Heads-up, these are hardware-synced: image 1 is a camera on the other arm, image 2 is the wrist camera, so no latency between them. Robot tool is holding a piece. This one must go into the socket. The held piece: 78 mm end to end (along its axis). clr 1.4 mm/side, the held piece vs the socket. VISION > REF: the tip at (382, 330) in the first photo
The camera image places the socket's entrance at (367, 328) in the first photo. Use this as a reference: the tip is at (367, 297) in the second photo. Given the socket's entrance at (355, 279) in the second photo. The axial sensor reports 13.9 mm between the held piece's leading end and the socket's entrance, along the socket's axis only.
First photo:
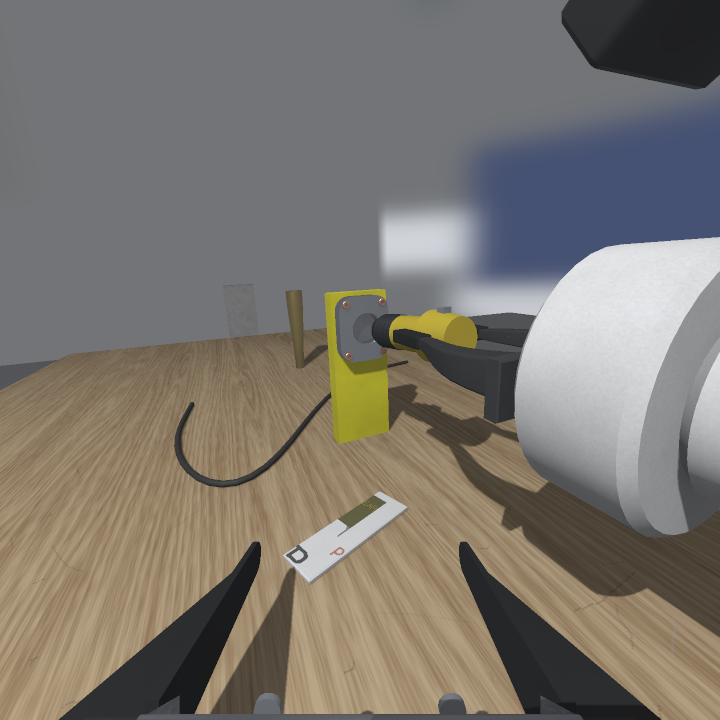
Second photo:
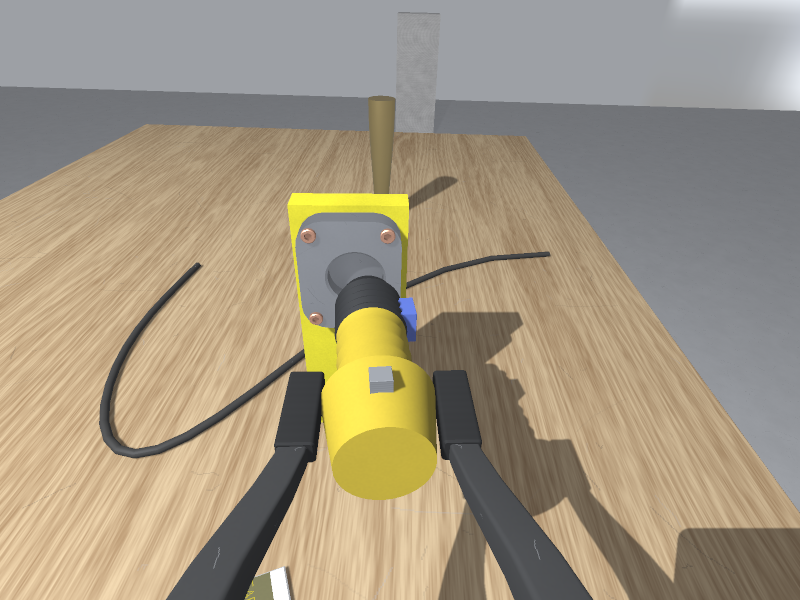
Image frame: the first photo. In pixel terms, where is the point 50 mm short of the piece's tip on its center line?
(426, 335)
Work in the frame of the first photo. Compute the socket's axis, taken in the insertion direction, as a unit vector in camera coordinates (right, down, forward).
[-0.42, -0.21, 0.88]
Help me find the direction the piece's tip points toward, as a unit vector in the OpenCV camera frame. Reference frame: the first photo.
[-0.48, -0.13, 0.86]
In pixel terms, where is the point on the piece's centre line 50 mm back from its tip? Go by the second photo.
(376, 385)
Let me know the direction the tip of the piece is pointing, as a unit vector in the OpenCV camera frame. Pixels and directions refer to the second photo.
[-0.11, -0.50, 0.86]
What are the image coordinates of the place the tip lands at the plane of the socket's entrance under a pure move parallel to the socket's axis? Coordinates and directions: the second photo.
(368, 278)
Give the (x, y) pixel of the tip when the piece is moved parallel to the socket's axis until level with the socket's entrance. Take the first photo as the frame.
(373, 327)
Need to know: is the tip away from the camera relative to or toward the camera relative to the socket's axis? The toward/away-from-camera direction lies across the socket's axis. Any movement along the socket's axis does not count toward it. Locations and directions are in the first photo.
Away
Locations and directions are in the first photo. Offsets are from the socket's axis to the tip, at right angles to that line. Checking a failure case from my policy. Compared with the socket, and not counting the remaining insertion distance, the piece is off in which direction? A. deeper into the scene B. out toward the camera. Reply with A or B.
A
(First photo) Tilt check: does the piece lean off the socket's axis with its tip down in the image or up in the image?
Down
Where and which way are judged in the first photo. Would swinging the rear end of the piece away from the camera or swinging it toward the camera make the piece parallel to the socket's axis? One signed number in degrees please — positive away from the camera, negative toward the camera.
-3
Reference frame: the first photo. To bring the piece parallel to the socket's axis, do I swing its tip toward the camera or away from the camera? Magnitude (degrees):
Away, 3 degrees
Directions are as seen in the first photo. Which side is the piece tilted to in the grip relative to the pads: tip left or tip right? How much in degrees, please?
Left, 4 degrees
